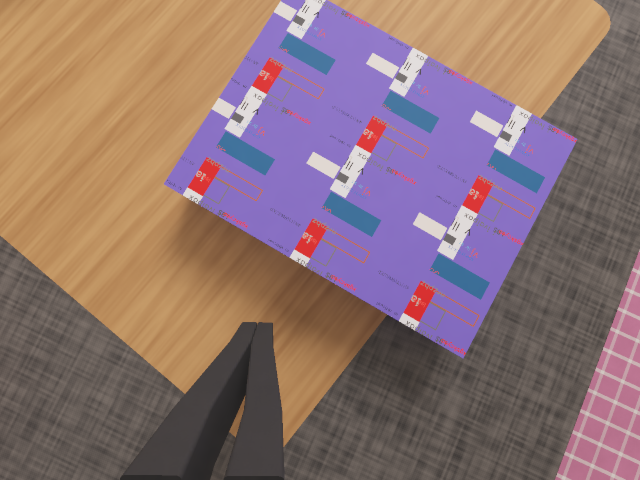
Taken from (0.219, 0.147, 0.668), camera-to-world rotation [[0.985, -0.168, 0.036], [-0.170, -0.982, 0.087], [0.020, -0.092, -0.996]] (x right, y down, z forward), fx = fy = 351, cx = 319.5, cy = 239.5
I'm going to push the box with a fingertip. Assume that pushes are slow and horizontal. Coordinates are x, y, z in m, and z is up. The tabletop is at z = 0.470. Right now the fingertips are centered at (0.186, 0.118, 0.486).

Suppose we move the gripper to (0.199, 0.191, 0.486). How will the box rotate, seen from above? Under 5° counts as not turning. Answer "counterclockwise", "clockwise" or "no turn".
clockwise

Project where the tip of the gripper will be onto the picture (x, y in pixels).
(260, 195)

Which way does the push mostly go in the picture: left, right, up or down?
up
